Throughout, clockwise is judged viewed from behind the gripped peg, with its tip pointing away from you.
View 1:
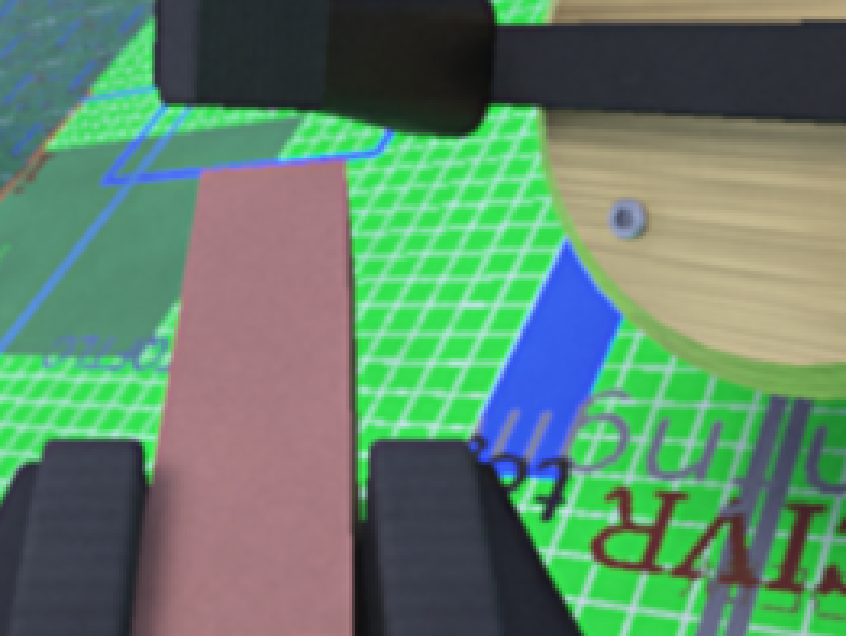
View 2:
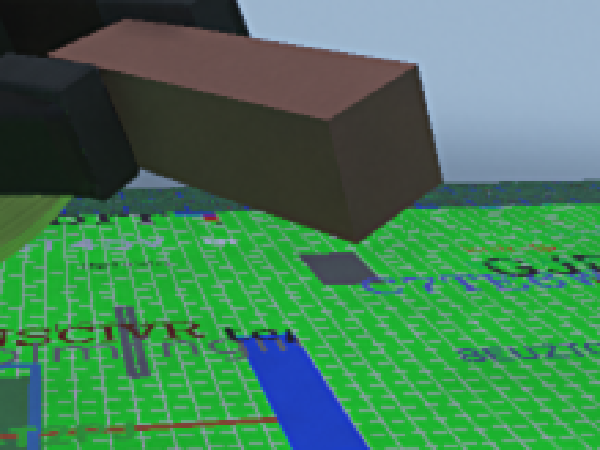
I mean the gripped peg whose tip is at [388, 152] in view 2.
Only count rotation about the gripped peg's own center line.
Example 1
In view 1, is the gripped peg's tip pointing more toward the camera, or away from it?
away
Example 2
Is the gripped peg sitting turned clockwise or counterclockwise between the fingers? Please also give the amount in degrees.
6.6 degrees counterclockwise
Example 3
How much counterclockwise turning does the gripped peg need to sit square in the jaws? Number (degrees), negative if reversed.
-6.6
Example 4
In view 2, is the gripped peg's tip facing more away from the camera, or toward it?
toward
